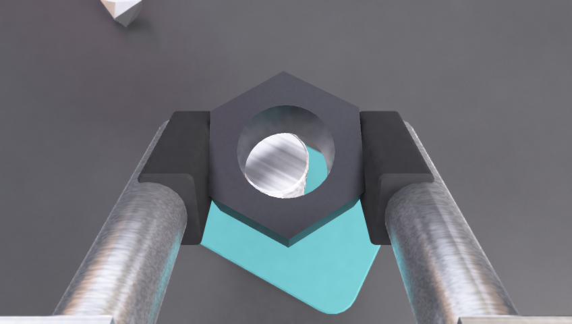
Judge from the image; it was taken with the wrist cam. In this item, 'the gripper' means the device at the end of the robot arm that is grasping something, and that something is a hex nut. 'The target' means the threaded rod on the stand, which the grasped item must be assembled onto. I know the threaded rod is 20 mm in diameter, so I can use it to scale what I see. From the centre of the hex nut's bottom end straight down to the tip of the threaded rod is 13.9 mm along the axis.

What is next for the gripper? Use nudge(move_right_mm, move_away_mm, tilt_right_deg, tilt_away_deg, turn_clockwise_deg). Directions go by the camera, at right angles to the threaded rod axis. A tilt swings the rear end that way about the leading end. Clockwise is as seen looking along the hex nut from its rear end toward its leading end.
nudge(-2.7, 7.5, 0, 0, 0)
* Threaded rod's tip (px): (274, 160)
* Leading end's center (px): (285, 171)
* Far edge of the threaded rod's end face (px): (273, 130)
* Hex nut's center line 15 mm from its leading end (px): (285, 153)
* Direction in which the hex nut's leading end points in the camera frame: [0.00, 0.29, 0.96]
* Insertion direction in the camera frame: [0.00, 0.29, 0.96]
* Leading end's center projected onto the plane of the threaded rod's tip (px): (286, 185)
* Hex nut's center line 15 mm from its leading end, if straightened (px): (285, 153)
